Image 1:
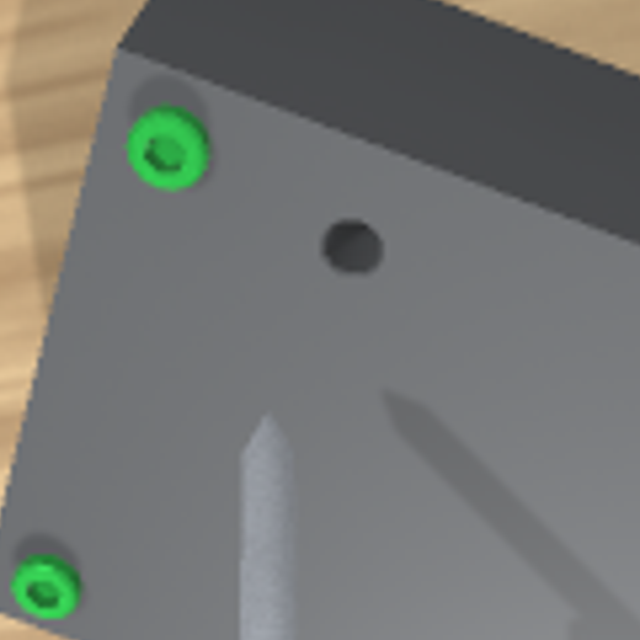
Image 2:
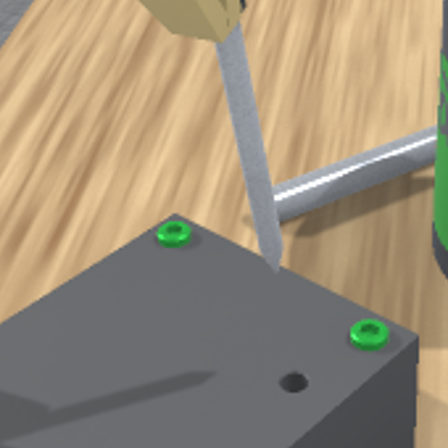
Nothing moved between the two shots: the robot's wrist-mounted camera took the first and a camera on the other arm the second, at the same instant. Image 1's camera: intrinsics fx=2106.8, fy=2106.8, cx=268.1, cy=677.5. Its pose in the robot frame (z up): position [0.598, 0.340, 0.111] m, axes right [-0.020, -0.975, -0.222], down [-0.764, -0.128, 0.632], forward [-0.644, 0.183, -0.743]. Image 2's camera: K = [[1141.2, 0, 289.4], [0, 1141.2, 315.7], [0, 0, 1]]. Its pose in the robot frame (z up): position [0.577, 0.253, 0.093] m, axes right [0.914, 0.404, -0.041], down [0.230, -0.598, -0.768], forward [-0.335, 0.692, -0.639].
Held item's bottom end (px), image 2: x=276, y=271
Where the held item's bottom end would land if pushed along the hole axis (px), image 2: x=282, y=368
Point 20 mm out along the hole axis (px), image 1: x=292, y=396
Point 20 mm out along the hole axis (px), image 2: x=288, y=275

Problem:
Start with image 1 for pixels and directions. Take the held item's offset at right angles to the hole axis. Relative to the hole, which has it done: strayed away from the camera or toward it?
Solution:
away

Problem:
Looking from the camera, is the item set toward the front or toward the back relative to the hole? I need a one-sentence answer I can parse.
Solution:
It is set toward the back.
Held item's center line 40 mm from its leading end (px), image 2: x=229, y=44
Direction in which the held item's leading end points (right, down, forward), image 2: [0.12, 0.61, 0.78]
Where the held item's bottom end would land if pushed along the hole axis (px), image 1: x=324, y=280
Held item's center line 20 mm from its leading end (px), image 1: x=268, y=599
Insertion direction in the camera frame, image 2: [0.04, 0.77, 0.64]
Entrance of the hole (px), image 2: x=294, y=381
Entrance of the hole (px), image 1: x=352, y=248

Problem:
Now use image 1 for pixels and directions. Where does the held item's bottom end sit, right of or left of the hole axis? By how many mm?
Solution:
Left, 1.0 mm

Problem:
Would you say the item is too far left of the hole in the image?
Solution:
Yes
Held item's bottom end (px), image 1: x=268, y=416

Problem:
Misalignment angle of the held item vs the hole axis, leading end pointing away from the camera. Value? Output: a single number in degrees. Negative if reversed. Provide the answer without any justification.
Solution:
5

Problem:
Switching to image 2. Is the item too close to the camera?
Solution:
No.

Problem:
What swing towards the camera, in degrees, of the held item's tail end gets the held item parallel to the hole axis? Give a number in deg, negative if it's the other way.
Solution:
-12

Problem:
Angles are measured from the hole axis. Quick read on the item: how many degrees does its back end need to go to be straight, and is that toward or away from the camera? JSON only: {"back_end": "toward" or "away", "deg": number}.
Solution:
{"back_end": "away", "deg": 12}
